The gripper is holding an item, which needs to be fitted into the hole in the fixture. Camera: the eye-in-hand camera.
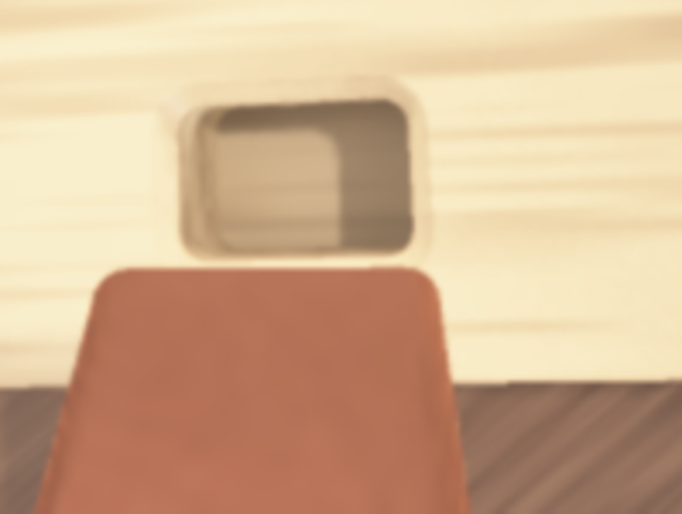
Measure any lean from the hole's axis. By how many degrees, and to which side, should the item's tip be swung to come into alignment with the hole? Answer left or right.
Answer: 10 degrees, right

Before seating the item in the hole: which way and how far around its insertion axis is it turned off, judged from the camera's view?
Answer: clockwise 4°

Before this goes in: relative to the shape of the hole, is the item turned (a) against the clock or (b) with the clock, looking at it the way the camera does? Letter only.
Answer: b

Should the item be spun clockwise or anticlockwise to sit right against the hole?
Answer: anticlockwise

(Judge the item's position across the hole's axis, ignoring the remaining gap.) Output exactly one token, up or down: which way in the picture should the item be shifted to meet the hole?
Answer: up

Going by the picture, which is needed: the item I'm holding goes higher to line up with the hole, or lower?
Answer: higher

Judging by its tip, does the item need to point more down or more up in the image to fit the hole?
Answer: down

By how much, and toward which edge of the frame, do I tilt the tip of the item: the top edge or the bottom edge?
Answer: 24° toward the bottom edge

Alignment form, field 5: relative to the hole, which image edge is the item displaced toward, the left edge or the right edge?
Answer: Right edge

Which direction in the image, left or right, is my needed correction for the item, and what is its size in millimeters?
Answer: Left, 8 mm

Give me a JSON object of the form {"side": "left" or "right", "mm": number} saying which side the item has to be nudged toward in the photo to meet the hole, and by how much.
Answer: {"side": "left", "mm": 8}
